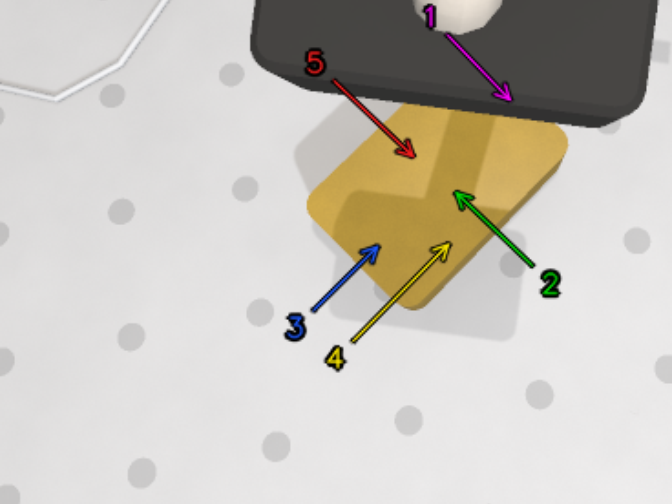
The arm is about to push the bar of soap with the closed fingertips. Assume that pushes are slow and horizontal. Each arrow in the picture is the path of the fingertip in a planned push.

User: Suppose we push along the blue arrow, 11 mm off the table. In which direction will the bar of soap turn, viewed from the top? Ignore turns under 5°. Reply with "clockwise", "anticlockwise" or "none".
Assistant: none
